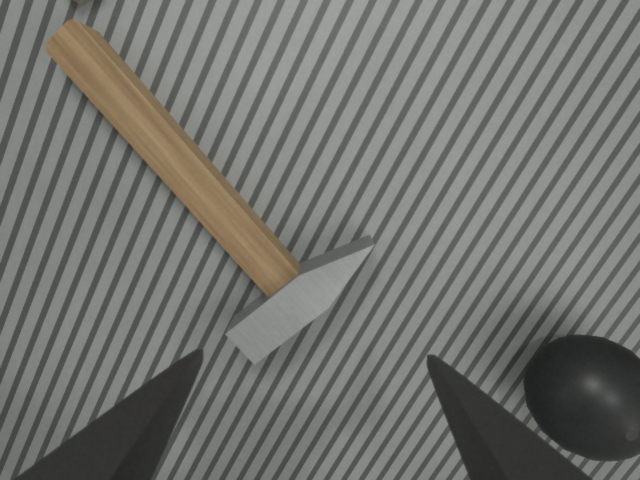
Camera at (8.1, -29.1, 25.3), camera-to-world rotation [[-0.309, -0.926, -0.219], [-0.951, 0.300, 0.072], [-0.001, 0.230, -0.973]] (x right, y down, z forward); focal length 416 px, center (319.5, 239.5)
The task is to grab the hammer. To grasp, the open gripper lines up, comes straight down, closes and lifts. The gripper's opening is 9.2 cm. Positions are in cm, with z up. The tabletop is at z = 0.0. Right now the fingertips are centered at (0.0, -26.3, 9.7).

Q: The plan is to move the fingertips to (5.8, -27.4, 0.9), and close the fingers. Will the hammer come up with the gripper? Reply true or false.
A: false

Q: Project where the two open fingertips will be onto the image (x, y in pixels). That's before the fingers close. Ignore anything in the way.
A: (225, 187) and (383, 191)

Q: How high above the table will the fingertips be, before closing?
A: 0.9 cm

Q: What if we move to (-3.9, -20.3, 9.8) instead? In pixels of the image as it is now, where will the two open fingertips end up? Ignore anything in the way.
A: (107, 470) and (317, 474)

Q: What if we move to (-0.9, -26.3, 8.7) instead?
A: (216, 360) and (426, 365)

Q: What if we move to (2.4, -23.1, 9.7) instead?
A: (108, 324) and (335, 329)

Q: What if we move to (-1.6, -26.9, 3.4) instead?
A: (254, 318) and (416, 322)
